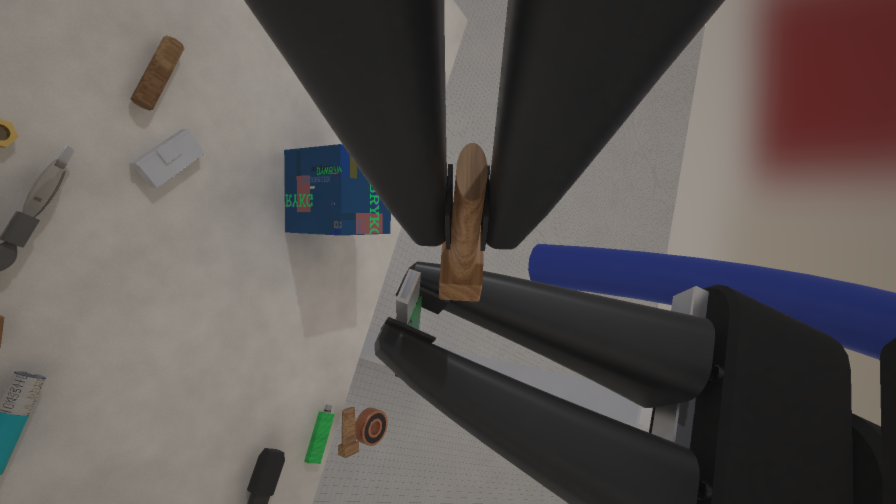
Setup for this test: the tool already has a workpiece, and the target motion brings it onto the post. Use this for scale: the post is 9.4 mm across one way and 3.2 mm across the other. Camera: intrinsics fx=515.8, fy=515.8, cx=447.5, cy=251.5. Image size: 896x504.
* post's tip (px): (408, 284)
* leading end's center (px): (460, 272)
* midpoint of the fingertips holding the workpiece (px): (466, 225)
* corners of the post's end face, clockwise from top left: (411, 271), (417, 273), (405, 299), (399, 297)
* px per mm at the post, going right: 3.9
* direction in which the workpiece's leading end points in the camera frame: [-0.03, 0.51, 0.86]
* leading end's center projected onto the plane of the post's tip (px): (460, 273)
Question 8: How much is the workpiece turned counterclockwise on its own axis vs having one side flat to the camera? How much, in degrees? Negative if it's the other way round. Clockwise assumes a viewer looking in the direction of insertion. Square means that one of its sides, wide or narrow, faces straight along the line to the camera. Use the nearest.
4
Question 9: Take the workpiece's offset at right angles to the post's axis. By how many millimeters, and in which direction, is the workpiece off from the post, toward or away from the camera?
5.1 mm away from the camera
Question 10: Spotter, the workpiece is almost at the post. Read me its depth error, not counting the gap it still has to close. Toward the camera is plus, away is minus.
-5.1 mm
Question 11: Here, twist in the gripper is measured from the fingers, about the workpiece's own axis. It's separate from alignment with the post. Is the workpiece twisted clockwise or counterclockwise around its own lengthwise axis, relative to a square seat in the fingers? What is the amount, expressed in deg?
0°
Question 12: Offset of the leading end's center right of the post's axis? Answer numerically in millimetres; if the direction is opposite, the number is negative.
12.8
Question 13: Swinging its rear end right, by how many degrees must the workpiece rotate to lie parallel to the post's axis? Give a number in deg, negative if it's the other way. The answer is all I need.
3
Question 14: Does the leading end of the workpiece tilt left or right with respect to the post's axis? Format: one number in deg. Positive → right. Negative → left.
3
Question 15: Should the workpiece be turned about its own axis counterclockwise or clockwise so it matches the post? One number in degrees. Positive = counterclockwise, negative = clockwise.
-16
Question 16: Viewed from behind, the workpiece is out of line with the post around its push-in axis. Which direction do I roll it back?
Clockwise
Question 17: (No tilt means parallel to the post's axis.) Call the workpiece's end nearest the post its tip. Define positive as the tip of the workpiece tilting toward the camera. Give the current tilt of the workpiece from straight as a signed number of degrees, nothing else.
4
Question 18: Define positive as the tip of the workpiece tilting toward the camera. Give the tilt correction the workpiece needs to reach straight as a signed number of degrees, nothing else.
-4
